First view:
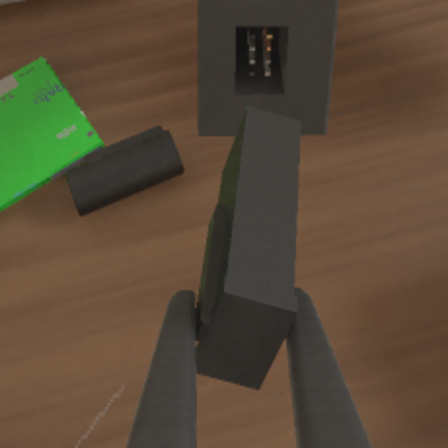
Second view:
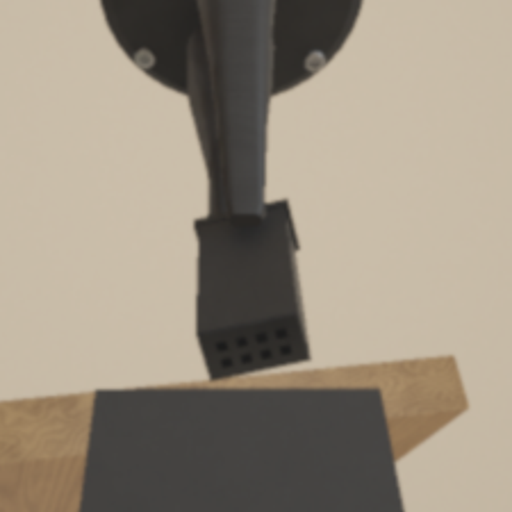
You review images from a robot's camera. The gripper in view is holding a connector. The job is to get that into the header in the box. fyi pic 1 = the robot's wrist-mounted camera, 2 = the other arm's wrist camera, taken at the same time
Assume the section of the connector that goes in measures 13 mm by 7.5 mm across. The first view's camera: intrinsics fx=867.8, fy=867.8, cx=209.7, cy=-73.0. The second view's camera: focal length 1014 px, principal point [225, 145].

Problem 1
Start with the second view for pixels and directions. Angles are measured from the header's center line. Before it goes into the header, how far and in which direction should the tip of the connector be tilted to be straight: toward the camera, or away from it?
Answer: 8° away from the camera
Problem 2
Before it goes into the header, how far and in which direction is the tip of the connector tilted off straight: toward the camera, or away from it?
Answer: 8° toward the camera
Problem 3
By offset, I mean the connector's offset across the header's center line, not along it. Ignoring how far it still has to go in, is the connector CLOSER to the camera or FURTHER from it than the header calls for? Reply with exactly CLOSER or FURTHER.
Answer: FURTHER
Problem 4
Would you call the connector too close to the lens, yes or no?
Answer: No
